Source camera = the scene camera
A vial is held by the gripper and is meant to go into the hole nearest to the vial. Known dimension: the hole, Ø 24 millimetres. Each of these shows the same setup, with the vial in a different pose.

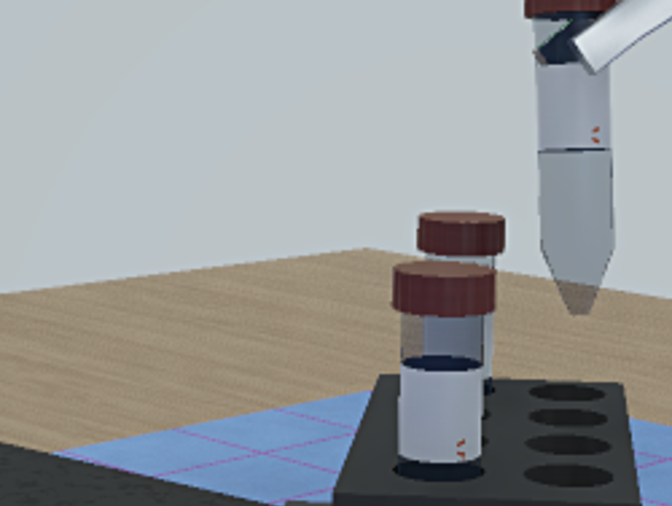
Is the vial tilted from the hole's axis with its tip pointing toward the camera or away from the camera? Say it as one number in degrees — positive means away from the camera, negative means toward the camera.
-8
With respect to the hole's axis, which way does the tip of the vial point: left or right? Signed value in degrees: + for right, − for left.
4
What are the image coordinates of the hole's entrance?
(567, 417)

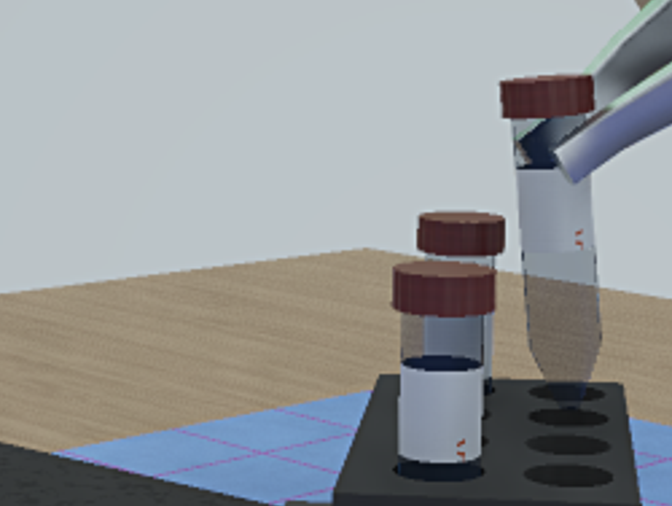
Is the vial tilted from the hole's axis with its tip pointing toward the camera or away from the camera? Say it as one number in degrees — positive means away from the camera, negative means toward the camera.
0
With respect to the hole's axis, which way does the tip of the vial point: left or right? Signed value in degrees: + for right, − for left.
6
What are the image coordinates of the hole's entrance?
(567, 417)
